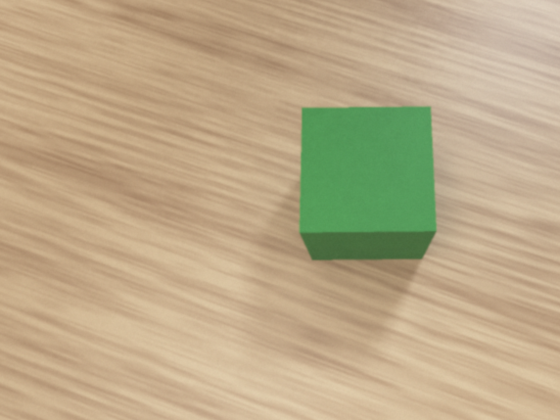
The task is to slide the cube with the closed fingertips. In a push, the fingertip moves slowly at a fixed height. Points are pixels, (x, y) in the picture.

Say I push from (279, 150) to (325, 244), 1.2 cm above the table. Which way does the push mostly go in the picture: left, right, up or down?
down

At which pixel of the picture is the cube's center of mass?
(366, 189)

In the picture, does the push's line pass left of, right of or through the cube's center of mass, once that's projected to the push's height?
Left of it

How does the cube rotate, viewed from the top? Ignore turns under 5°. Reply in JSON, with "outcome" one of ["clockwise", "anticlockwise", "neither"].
{"outcome": "anticlockwise"}
